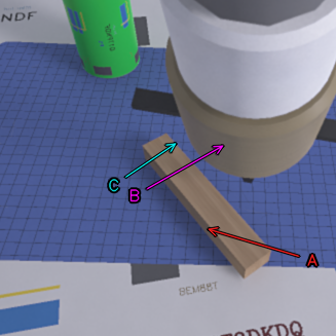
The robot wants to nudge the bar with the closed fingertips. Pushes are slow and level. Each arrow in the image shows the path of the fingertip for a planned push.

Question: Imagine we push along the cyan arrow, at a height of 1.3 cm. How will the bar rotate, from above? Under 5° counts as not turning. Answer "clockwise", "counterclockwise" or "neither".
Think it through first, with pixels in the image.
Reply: The push goes from (125, 177) to (175, 143).
In the image, it goes mostly right.
The center of mass is at (201, 200).
The push's line passes above the center of mass.
Pushing right, above the center of mass, turns it clockwise.
Answer: clockwise
